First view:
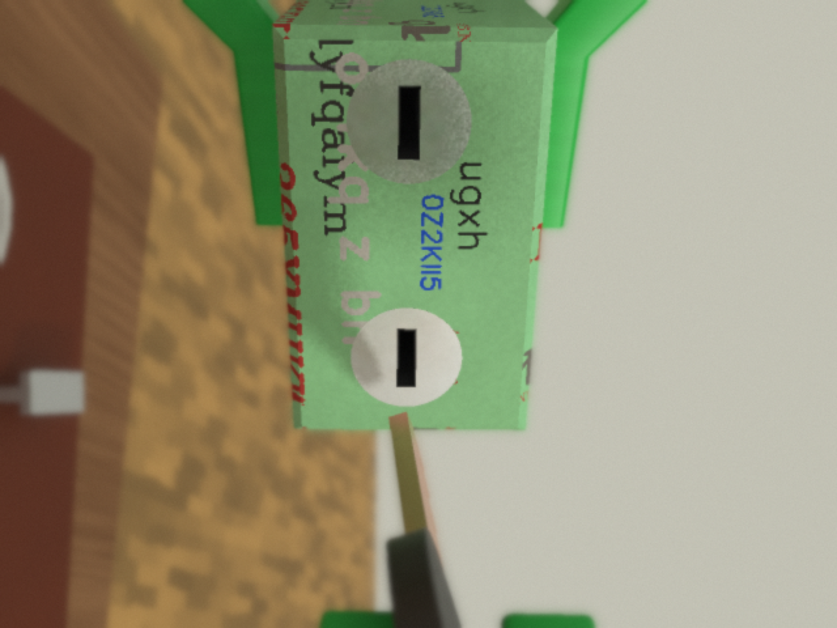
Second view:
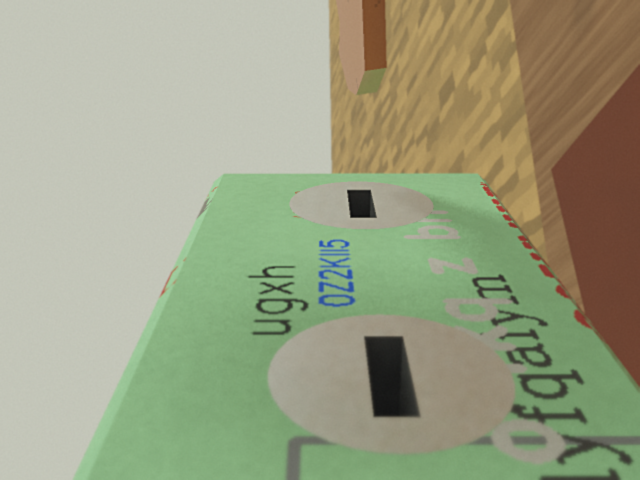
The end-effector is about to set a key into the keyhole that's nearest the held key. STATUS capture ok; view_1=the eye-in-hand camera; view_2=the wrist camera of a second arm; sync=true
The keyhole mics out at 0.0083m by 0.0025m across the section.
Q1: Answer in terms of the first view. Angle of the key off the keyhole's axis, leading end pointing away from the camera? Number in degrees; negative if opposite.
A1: +6
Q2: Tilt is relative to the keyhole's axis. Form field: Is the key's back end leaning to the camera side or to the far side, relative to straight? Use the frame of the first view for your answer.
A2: The back end leans 6° to the camera side.
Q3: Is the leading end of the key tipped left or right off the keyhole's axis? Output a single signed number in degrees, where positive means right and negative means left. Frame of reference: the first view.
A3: -4
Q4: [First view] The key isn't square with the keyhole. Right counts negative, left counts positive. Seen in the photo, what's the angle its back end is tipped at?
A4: -4°
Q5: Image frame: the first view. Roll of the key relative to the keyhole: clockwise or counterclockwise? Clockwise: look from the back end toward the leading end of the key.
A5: Counterclockwise
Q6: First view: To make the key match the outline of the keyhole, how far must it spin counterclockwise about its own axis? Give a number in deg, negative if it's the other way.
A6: -16
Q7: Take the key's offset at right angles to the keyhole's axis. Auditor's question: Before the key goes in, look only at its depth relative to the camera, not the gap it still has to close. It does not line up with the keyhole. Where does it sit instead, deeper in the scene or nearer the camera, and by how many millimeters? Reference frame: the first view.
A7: Deeper in the scene, 4.5 mm
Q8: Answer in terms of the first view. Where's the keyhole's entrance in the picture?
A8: [406, 358]
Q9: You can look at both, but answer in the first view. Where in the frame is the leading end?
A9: [405, 432]
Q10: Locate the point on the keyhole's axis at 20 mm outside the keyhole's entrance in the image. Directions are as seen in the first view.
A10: [407, 446]
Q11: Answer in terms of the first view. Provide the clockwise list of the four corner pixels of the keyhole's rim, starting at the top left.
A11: [396, 328], [416, 328], [415, 387], [396, 387]
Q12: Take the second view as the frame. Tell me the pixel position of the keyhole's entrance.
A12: [361, 203]
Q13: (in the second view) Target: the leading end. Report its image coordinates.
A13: [362, 90]
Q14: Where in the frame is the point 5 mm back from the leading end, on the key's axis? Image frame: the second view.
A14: [360, 38]
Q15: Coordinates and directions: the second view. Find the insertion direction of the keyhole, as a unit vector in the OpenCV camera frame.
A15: [0.00, 0.93, 0.38]
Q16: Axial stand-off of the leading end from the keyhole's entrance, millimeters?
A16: 10.1 mm
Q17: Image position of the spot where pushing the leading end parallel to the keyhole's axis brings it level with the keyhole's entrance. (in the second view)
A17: [360, 189]
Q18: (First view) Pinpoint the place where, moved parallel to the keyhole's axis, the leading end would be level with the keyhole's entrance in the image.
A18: [405, 389]
